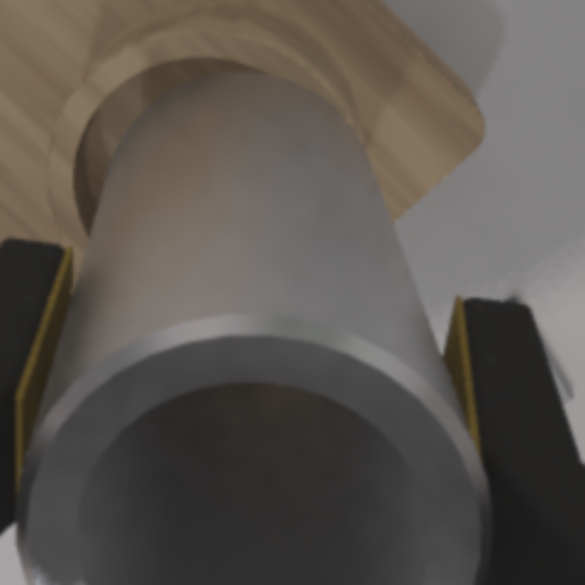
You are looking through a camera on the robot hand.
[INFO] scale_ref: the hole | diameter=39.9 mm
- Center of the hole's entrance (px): x=204, y=186
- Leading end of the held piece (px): x=240, y=203
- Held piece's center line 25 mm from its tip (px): x=242, y=269
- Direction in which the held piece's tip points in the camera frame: [0.05, -0.26, 0.96]
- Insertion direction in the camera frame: [0.12, -0.27, 0.95]
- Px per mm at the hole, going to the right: 6.7
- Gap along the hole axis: 3.9 mm
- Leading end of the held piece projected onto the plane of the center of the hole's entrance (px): x=241, y=193
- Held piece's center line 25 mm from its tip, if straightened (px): x=228, y=271
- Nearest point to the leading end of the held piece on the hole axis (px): x=201, y=195
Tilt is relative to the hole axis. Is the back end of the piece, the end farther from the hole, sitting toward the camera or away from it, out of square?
Toward the camera
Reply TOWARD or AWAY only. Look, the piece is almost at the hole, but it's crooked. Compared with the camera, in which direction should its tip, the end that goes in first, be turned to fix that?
TOWARD
